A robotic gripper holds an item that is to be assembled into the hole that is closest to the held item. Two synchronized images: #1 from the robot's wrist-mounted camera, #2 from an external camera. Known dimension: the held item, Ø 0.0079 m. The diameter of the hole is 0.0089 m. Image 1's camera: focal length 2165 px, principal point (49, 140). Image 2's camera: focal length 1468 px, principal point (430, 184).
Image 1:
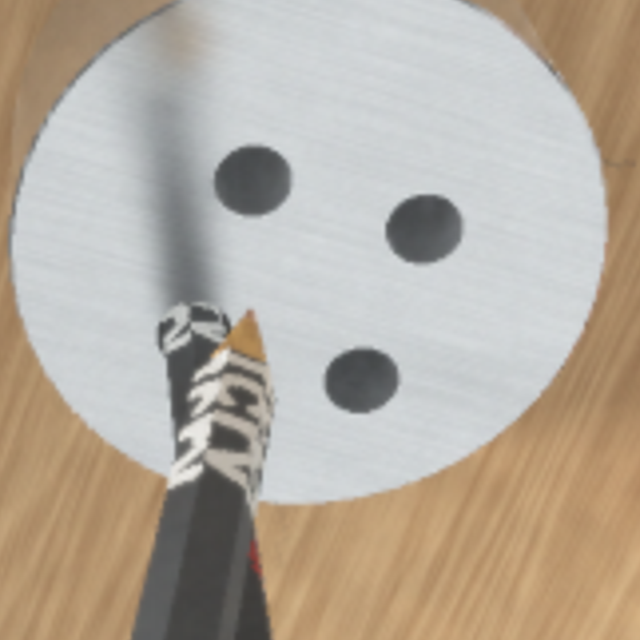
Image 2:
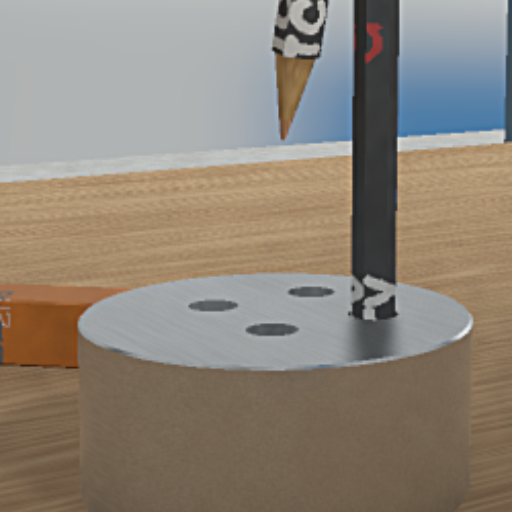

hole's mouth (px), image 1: (253, 181)
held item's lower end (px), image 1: (251, 311)
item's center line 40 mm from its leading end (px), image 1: (202, 542)
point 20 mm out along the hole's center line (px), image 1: (269, 261)
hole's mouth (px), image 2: (271, 329)
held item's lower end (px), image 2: (282, 139)
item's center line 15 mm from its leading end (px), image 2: (296, 49)
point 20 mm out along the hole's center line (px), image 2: (272, 212)
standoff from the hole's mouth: 33 mm
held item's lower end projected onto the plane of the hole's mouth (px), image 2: (282, 333)
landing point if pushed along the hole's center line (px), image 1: (226, 174)

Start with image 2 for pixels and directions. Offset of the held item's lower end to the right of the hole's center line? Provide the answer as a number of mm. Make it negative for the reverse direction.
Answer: 2

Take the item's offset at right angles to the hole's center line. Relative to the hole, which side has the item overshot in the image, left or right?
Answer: Right

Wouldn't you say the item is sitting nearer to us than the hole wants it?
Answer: Yes

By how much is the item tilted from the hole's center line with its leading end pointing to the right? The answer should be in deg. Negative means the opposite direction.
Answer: -8

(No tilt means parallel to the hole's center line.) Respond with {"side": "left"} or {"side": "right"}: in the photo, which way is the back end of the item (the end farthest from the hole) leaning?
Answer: {"side": "right"}

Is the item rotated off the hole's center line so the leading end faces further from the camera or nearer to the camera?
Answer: further

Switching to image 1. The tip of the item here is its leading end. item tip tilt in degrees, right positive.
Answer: 10

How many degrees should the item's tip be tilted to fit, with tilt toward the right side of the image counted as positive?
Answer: -10°
